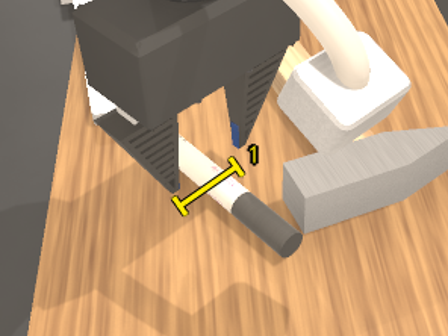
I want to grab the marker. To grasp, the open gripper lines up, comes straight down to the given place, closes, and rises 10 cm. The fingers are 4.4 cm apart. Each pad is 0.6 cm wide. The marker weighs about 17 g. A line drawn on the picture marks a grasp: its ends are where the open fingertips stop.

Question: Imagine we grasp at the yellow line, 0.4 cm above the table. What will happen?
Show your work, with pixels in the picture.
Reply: Open fingertips: [179, 206] and [236, 166]
Way in: clear.
The fingers overlap it by 1.2 cm from their tips.
Width at the pads: 1.5 cm
Once gripped, the pads press on it head-on.
Weight: about 17 g
Center of mass: [208, 176], 0.3 cm horizontally from the middle of where it's gripped
The pads can hold that.
Answer: It's held firmly, and lifts cleanly.
